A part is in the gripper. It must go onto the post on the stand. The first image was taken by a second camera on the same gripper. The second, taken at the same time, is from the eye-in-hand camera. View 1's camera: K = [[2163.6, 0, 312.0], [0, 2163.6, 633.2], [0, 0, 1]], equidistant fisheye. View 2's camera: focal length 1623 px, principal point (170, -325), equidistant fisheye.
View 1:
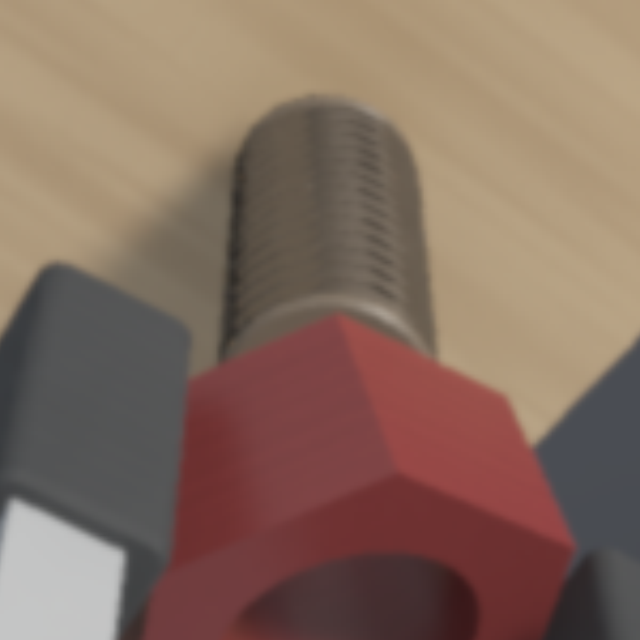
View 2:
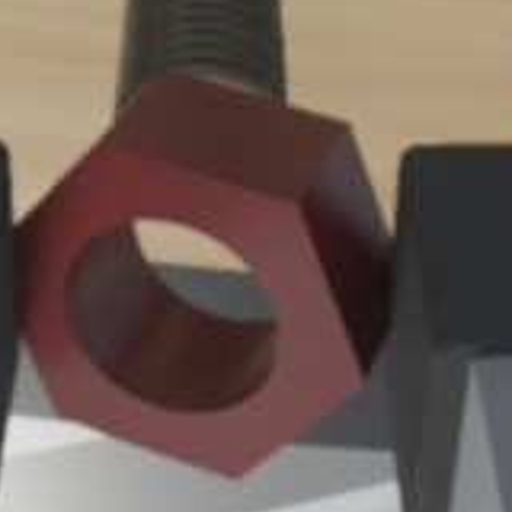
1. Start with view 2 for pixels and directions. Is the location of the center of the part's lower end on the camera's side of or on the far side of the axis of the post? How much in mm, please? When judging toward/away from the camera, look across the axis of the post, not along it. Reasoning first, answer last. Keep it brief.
View 2: leading end at (231, 232), post at (200, 147)
View 1: leading end at (292, 484), post at (328, 397)
Let g be the gap along the axis, d the offset away from view 2's camera, and s the offset to the right in view 2
s ≈ 2.6 mm
In view 2 it looks 6.8 mm out along the axis: 0.54 g + 0.84 d - 0.01 s = 6.8
In view 1 it looks 5.5 mm out along the axis: 0.5 g - 0.74 d - 0.45 s = 5.5
Solving: g = 13.0 mm, d = -0.2 mm
So: Camera's side, 0.2 mm

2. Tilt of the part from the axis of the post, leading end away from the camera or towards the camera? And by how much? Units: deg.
Away, 5 deg

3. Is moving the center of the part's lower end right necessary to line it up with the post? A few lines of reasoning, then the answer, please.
Leading end at (231, 232), post at (200, 147)
Gap along the axis ≈ 13.0 mm
Pushed straight on, it lands at (231, 145)
Its miss has a component of 30.2 px right
Scale that way ≈ 11.68 px/mm
Offset = 30.2 / 11.68 = 2.6 mm
So: No

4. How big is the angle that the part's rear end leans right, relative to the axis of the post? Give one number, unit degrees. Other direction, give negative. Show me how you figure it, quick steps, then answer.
Leading end at (231, 232)
10 mm back along its center line: (186, 295)
If it were straight, that would be at (232, 309)
The difference has a component of 45.9 px left
At about 13.62 px/mm, that's 45.9 / 13.62 = 3.4 mm
Its rear end leans asin(3.4 / 10) = 20° that way, so its leading end points right
So: -20
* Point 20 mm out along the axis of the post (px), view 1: (330, 562)
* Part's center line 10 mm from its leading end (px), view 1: (332, 601)
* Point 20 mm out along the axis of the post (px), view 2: (197, 287)
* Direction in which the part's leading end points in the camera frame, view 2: [0.36, -0.18, 0.91]
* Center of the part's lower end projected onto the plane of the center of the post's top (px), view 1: (294, 383)

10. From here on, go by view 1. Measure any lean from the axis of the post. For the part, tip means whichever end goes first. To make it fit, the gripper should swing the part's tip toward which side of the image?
Right

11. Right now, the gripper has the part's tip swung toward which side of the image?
Left
